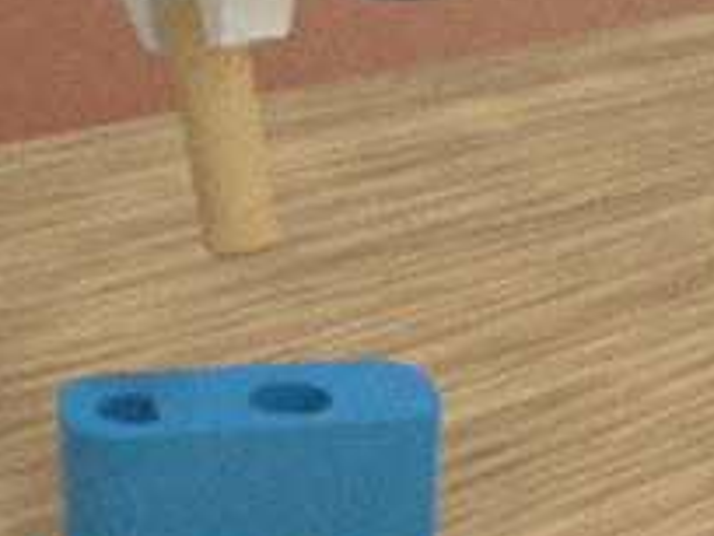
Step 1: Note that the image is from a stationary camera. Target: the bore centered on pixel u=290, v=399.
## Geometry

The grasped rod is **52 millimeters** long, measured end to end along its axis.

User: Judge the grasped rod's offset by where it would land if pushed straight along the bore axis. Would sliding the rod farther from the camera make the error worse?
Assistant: No
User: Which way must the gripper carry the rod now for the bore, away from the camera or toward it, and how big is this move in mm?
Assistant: Away from the camera, 19 mm.
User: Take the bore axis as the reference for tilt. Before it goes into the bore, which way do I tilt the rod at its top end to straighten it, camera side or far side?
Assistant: Camera side
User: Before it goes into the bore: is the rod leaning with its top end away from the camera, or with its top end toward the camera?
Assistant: away
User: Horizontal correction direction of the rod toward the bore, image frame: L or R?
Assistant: R
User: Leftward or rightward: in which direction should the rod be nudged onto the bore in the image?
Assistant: Rightward
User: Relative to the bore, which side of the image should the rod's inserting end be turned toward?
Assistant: Left
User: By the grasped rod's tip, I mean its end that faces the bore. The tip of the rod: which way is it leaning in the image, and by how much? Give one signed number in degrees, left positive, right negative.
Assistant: -10°
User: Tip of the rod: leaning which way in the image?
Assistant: Right
